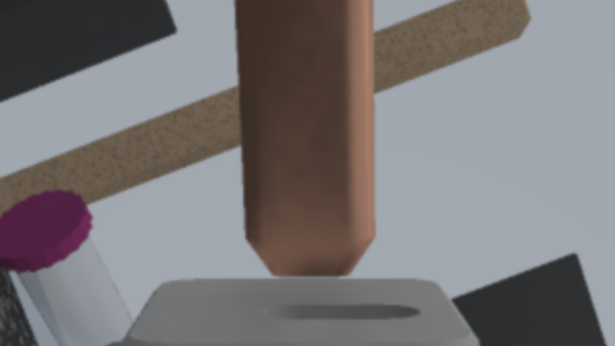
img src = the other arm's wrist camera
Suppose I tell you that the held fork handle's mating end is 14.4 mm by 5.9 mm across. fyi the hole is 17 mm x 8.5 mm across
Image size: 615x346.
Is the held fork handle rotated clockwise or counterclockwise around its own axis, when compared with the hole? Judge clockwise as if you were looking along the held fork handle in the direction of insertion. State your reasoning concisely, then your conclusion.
Across its leading end, its midline runs from [273, 274] to [349, 275]
Matched to the hole, that would run from [272, 276] to [349, 274]
So it's rolled about 12° clockwise
So: clockwise
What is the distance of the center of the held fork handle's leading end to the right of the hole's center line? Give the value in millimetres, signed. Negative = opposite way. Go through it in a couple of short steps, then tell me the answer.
Leading end at [311, 275], hole at [341, 311]
Gap along the axis ≈ 2.8 mm
Pushed straight in, it lands at [311, 301]
Its miss has a component of 30.0 px left
Scale that way ≈ 9.2 px/mm
Offset = 30.0 / 9.2 = 3.3 mm
So: -3.3
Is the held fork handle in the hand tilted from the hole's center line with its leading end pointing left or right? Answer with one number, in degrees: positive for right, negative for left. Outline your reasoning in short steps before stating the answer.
Leading end at [311, 275]
20 mm back along its center line: [305, 78]
If it were straight, that would be at [310, 78]
The difference has a component of 4.4 px left
At about 9.61 px/mm, that's 4.4 / 9.61 = 0.5 mm
Its rear end leans asin(0.5 / 20) = 1° that way, so its leading end points right
So: 1
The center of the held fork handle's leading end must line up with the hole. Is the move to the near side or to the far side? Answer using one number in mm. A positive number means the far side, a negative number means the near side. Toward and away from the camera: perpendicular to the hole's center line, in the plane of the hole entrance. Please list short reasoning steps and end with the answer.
Leading end at [311, 275], hole at [341, 311]
Gap along the axis ≈ 2.8 mm
Pushed straight in, it lands at [311, 301]
Its miss has a component of 10.5 px to the far side
Scale that way ≈ 1.64 px/mm
Offset = 10.5 / 1.64 = 6.4 mm
So: -6.4
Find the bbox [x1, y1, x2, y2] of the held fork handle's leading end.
[272, 272, 349, 277]
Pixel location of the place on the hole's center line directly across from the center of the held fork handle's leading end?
[341, 284]
